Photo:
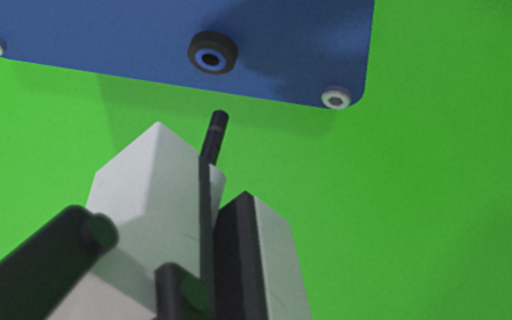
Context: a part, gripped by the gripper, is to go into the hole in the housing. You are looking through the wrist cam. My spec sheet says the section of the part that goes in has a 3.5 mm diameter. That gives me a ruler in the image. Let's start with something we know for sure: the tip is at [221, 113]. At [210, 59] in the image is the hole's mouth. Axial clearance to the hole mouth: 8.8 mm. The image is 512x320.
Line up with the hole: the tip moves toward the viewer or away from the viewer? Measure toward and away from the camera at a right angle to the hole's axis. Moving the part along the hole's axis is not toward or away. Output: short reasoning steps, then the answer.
Tip at [221, 113], hole at [210, 59]
Gap along the axis ≈ 8.8 mm
Pushed straight in, it lands at [231, 79]
Its miss has a component of 12.5 px away from the viewer
Scale that way ≈ 3.05 px/mm
Offset = 12.5 / 3.05 = 4.1 mm
=> Toward
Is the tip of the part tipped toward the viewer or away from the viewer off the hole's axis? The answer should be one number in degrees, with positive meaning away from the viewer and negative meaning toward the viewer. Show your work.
Tip at [221, 113]
10 mm back along its center line: [208, 156]
If it were straight, that would be at [208, 155]
The difference has a component of 0.3 px away from the viewer
At about 2.87 px/mm, that's 0.3 / 2.87 = 0.1 mm
Its tail end leans asin(0.1 / 10) = 1° that way, so its tip points toward the viewer
=> -1
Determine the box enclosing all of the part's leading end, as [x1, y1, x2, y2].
[215, 109, 227, 117]
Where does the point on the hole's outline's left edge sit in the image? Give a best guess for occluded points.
[201, 56]
